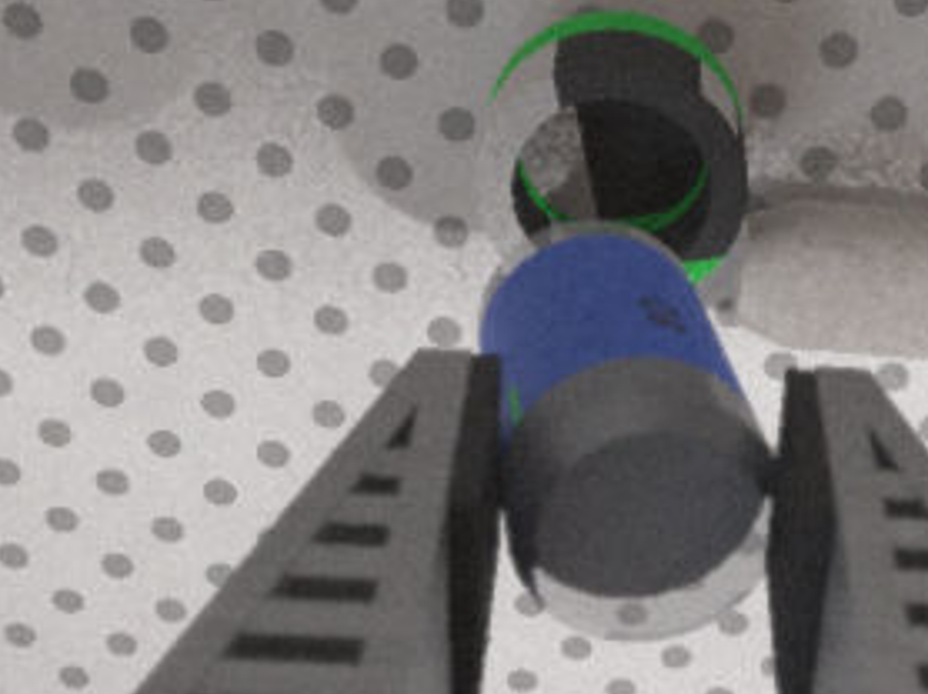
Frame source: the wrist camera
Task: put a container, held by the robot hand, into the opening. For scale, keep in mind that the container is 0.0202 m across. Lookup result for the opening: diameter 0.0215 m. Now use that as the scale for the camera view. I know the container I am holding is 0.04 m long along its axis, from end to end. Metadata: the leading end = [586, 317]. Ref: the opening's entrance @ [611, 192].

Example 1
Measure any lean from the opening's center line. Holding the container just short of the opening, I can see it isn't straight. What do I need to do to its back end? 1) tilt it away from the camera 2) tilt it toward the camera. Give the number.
1
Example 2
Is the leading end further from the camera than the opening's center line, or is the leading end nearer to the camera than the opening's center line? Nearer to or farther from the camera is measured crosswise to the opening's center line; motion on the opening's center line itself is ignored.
nearer
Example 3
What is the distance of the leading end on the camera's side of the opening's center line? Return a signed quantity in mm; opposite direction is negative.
2
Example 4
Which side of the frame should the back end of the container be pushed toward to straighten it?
Left
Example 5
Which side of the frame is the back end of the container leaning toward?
Right
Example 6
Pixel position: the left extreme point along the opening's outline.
[511, 186]
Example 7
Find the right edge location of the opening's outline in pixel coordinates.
[711, 198]
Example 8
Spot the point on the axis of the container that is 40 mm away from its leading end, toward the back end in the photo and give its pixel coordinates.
[651, 533]
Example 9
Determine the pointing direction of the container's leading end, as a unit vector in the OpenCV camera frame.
[-0.14, -0.39, 0.91]
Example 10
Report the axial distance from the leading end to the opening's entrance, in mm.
30 mm
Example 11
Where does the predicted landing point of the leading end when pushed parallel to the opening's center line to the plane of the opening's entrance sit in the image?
[596, 175]
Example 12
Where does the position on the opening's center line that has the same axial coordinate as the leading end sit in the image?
[604, 337]
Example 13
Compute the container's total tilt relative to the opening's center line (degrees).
12°
